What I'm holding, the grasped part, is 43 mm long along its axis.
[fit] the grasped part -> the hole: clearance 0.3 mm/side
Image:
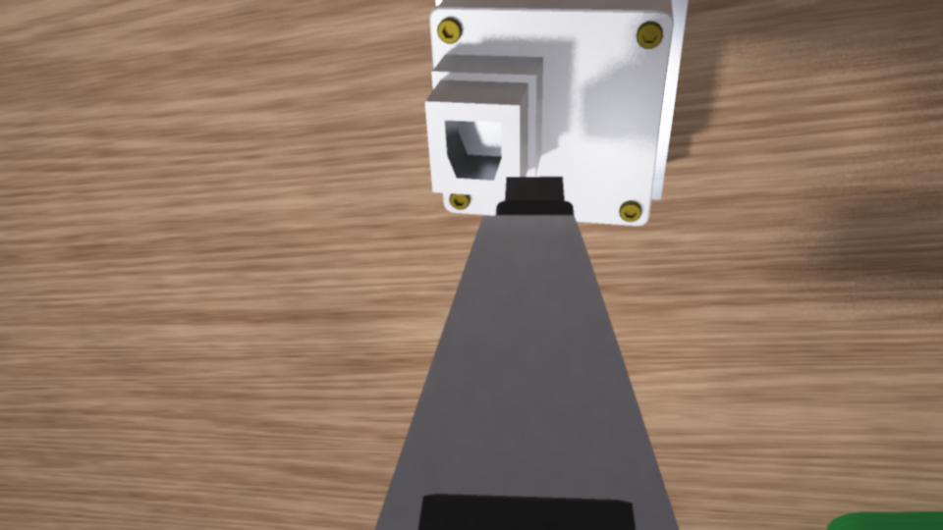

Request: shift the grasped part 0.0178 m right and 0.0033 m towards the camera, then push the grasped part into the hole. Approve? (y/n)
No. That move goes the wrong way. Swing the grasped part's tail end 7° left and 3° away from the camera, pivoting on its tip. Shift the grasped part 0.0178 m left and 0.0033 m towards the camera. Then slide it straight in.
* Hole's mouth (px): (473, 151)
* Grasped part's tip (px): (534, 203)
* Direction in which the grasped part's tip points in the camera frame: [0.07, -0.58, 0.81]
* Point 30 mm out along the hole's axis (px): (444, 214)
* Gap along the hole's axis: 0.0081 m
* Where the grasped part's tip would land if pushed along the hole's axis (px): (538, 187)
